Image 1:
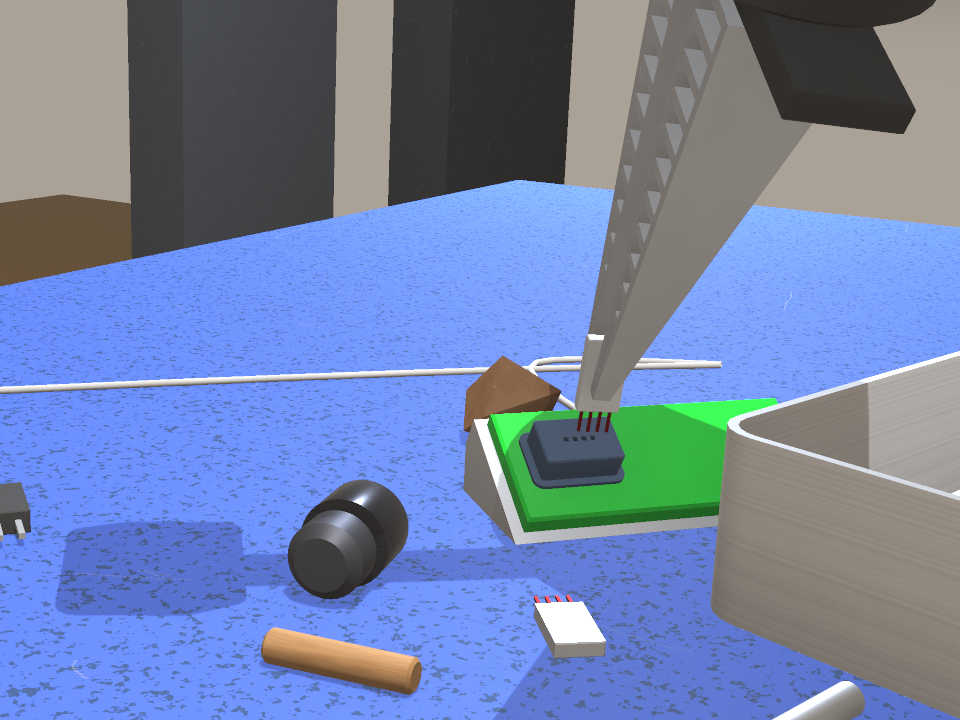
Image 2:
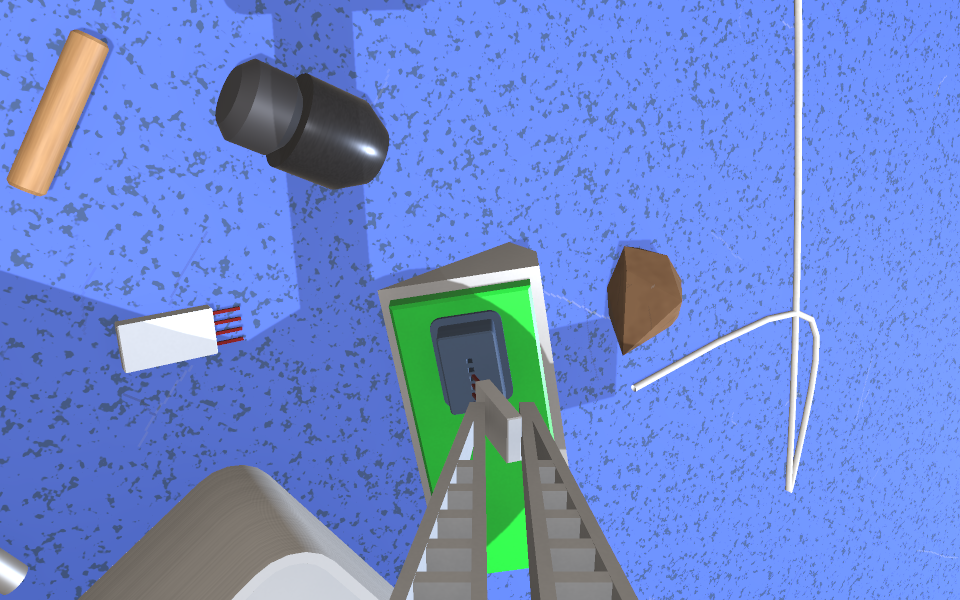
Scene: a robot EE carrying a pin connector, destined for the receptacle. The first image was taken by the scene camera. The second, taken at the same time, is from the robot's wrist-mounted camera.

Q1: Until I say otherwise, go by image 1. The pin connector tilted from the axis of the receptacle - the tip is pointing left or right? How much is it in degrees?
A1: right, 10.8°
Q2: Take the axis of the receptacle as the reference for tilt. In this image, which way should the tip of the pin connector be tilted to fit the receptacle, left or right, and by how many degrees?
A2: Left, 10.8 degrees
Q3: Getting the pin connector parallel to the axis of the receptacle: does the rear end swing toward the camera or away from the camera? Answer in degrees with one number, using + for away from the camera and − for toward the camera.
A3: -17.3
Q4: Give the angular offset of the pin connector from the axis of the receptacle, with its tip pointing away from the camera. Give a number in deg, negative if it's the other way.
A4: -17.3
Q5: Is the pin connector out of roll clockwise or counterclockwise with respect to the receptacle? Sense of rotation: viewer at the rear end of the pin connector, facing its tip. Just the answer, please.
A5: clockwise
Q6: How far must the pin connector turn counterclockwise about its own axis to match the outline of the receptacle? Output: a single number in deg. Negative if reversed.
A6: 9.4
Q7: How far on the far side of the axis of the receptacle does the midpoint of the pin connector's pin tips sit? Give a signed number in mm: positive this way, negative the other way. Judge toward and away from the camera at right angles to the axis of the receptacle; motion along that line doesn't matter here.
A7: 1.5
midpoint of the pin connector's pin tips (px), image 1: [592, 431]
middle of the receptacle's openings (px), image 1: [579, 438]
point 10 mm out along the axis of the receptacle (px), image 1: [589, 413]
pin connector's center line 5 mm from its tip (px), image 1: [595, 414]
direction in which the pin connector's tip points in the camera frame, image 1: [-0.12, 0.90, 0.43]
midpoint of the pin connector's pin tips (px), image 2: [473, 389]
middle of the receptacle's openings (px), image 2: [471, 374]
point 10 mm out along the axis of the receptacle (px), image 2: [471, 393]
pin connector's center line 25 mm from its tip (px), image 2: [510, 435]
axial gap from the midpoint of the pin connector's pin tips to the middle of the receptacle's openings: 2.8 mm
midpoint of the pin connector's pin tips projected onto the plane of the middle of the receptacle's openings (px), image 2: [473, 384]
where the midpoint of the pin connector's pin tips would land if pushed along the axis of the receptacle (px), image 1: [589, 438]
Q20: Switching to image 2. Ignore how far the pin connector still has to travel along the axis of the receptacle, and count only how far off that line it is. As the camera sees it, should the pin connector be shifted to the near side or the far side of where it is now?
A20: the near side
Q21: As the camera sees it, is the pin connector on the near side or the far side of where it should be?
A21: the far side
